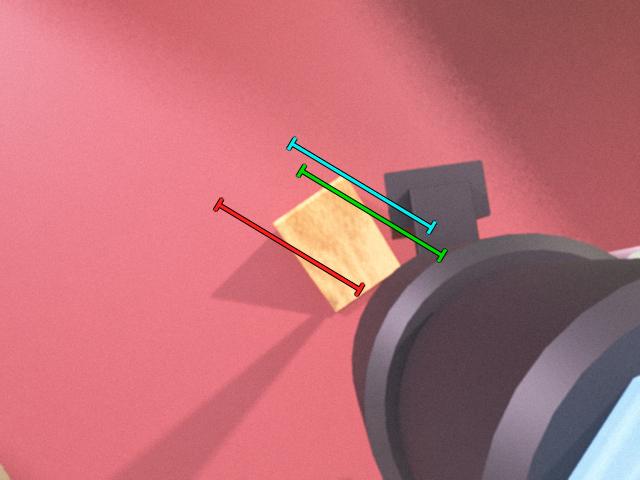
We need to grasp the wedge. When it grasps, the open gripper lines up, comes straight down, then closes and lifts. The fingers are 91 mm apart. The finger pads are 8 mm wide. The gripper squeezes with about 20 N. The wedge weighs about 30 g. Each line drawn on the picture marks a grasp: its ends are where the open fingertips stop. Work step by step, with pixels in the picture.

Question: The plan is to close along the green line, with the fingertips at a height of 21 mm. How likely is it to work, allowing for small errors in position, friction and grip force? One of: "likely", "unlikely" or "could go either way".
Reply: Open fingertips: (301, 170) and (442, 255)
Way in: clear.
The fingers overlap it by 12 mm from their tips.
They meet a corner or a slope.
That's too steep for friction to hold.
Answer: unlikely
